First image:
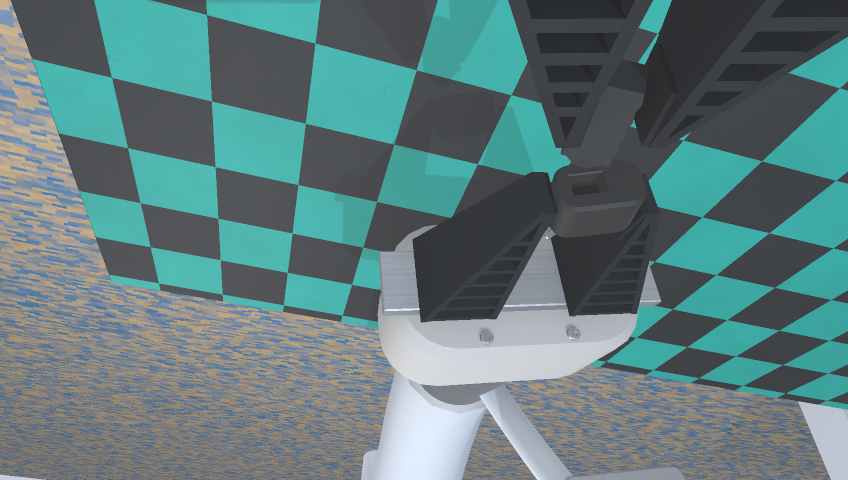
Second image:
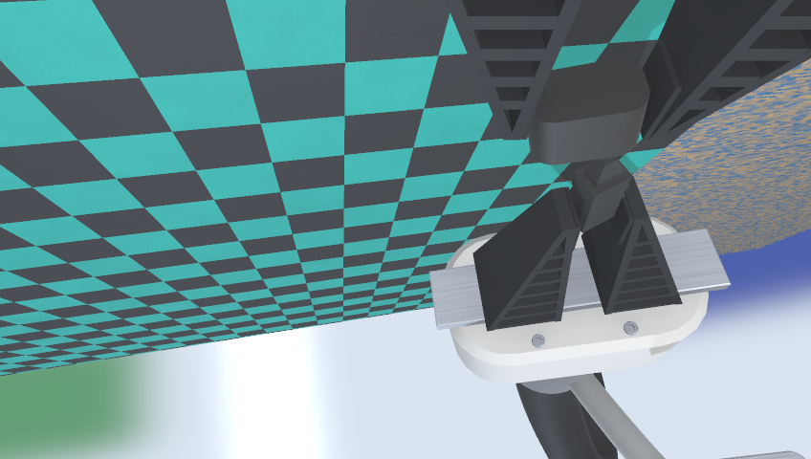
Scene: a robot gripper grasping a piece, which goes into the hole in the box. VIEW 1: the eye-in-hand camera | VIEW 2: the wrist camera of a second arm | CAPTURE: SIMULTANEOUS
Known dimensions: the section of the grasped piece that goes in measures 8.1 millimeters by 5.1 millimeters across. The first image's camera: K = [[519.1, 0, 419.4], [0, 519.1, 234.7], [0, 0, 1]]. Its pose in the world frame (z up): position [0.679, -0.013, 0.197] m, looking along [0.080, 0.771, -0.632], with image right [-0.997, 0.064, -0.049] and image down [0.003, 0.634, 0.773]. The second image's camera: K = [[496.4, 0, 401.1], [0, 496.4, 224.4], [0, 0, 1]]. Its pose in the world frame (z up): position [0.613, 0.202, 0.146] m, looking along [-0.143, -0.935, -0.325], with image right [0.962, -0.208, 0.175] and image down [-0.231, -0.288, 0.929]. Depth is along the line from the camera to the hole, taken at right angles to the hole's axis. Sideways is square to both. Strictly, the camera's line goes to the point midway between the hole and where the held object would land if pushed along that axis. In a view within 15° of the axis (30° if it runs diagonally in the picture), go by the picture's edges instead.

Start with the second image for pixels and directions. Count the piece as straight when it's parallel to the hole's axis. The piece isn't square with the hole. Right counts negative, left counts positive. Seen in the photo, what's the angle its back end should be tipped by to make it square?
-4.6°
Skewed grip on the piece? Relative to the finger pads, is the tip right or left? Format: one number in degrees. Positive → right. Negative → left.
0.0
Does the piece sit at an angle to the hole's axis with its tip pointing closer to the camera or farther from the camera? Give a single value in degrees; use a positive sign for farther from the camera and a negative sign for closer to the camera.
-0.7
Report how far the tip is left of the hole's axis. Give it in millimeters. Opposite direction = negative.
-4.2
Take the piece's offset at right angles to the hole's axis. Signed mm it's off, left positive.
-4.2 mm
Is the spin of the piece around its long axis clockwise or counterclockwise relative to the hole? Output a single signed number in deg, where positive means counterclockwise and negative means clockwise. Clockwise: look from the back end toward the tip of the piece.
-24.7
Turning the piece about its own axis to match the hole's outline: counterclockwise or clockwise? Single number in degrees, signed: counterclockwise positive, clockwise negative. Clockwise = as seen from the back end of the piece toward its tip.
24.7
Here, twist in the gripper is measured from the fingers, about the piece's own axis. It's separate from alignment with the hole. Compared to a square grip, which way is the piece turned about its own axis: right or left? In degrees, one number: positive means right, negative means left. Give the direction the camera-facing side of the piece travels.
19.6
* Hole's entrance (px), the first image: (588, 183)
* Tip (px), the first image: (581, 163)
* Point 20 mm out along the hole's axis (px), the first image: (606, 136)
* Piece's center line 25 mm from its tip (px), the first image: (613, 89)
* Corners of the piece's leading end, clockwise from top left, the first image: (575, 158), (588, 161), (587, 168), (573, 164)
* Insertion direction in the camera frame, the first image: [0.07, 0.46, 0.89]
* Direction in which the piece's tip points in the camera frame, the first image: [0.00, 0.50, 0.87]
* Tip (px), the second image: (608, 159)
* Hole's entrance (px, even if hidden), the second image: (593, 134)
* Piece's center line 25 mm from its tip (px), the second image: (591, 207)
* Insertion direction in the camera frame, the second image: [-0.24, -0.48, -0.85]
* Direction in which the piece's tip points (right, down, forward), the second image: [-0.17, -0.45, -0.88]
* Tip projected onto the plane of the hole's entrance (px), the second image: (613, 132)
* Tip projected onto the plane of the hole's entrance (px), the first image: (573, 186)
